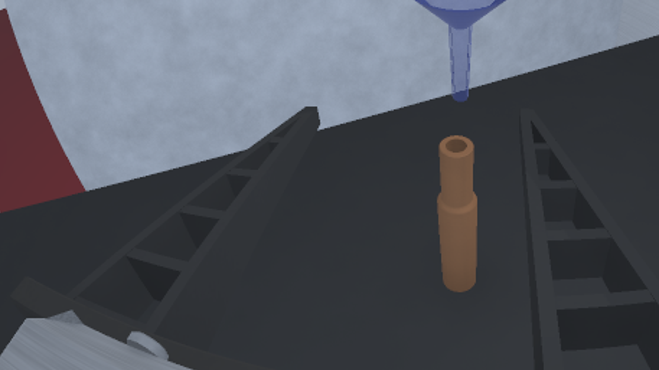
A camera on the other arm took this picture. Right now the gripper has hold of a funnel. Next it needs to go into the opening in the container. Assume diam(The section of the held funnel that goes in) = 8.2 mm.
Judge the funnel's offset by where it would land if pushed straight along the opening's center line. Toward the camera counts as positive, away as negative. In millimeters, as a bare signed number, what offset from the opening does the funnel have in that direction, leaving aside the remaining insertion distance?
-2.5

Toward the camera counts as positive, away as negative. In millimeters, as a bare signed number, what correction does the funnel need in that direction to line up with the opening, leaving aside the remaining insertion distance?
2.5

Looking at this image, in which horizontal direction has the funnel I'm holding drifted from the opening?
To the right.

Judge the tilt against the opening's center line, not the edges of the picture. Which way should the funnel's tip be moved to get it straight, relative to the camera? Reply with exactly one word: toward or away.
toward

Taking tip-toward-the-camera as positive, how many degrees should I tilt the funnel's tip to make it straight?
22 degrees

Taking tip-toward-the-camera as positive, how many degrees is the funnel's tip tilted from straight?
-22 degrees
